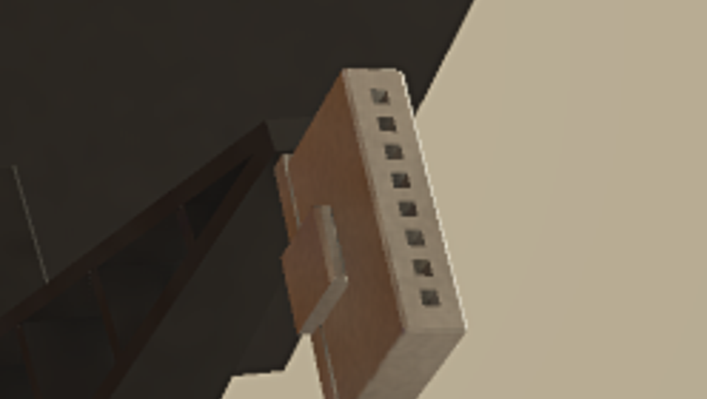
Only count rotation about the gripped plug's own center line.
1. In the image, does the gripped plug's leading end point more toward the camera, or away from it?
Toward

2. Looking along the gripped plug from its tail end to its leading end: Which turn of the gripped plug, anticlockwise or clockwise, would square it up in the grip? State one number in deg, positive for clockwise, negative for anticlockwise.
7
